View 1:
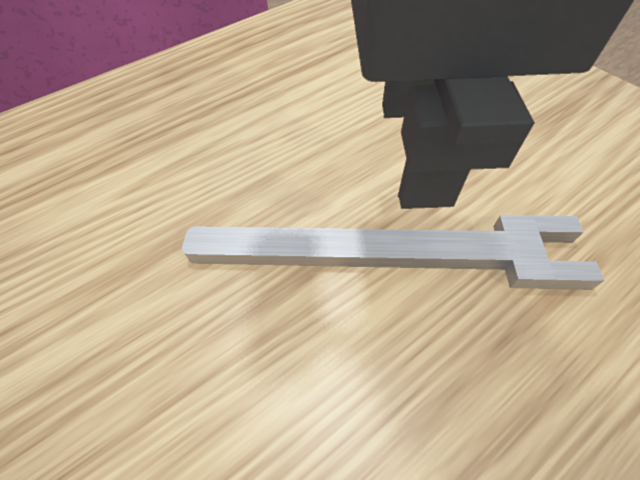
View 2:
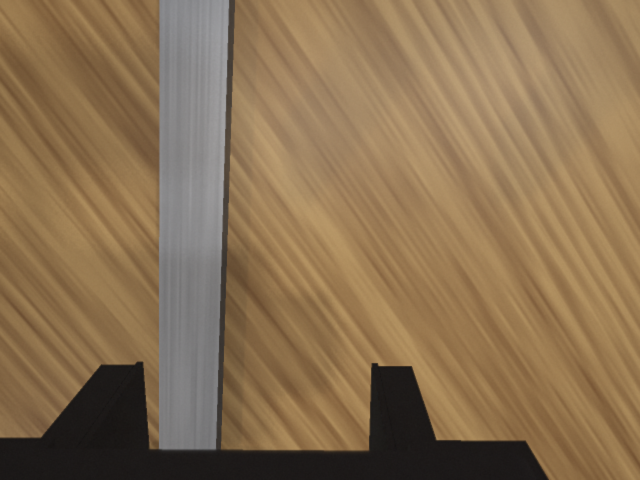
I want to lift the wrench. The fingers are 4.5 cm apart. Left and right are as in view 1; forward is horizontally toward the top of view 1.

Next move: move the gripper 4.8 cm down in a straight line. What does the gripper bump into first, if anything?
The wrench
